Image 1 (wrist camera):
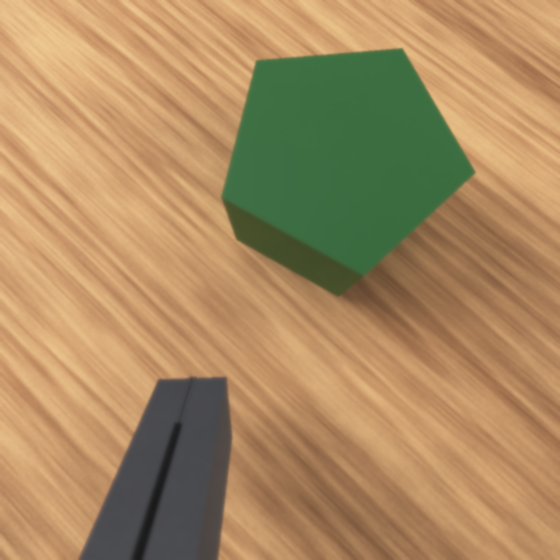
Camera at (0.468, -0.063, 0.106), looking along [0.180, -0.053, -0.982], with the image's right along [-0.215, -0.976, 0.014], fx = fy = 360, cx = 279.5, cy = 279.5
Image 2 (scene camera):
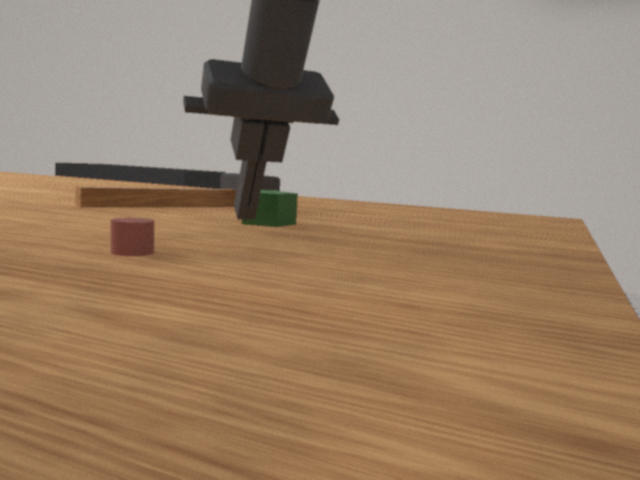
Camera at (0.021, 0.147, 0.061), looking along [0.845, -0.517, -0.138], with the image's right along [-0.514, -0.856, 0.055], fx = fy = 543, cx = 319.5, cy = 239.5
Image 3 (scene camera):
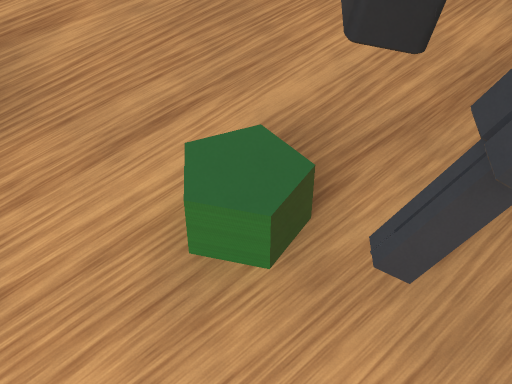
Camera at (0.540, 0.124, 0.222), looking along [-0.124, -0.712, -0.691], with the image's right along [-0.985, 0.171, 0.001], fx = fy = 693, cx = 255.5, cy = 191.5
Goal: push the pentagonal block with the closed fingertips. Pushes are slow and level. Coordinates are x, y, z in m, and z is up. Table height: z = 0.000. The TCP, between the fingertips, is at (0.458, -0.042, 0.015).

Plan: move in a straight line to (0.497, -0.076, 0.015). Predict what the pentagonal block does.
It slides along with almost no turn.

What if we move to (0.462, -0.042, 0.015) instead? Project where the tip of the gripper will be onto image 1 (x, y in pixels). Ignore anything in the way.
(194, 390)

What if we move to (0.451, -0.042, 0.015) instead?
(202, 439)

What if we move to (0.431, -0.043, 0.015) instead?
(224, 530)

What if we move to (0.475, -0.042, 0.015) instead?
(185, 339)
